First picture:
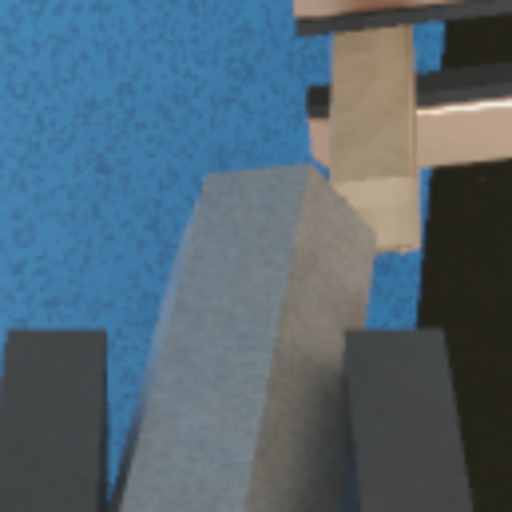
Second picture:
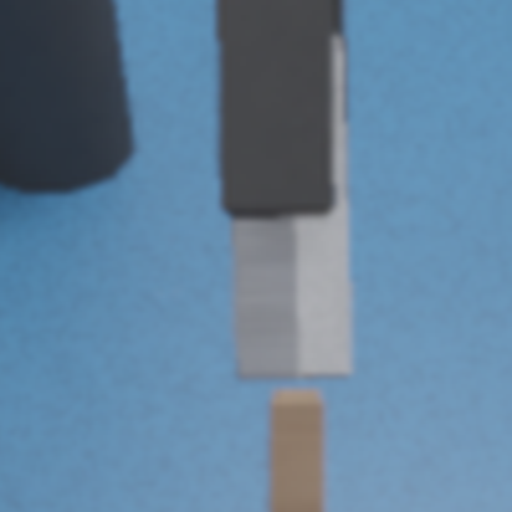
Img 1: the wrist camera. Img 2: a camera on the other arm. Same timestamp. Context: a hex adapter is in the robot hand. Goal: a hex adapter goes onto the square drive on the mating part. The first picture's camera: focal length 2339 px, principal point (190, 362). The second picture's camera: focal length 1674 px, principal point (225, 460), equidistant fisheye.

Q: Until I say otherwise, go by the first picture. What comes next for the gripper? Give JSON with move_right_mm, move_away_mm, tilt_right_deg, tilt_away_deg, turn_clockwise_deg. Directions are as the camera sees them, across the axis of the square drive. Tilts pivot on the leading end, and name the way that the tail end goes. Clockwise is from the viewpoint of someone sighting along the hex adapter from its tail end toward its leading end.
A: {"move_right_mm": 7.2, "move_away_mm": -1.2, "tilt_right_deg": 4, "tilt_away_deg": -2, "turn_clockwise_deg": -26}
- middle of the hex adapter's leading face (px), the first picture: (275, 242)
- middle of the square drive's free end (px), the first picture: (374, 226)
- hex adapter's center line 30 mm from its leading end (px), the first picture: (224, 494)
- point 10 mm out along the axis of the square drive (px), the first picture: (374, 298)
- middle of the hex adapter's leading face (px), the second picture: (292, 379)
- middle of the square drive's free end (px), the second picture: (296, 389)
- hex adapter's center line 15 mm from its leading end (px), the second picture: (289, 253)
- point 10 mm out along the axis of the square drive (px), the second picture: (297, 301)
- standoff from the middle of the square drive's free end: 0.7 mm
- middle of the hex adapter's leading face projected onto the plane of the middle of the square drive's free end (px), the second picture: (292, 385)
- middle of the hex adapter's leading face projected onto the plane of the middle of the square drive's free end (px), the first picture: (276, 237)
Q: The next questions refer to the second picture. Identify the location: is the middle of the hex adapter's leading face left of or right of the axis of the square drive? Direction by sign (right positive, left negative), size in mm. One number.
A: -0.5
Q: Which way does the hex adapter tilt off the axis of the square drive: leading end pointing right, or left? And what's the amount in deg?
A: right, 1.7°
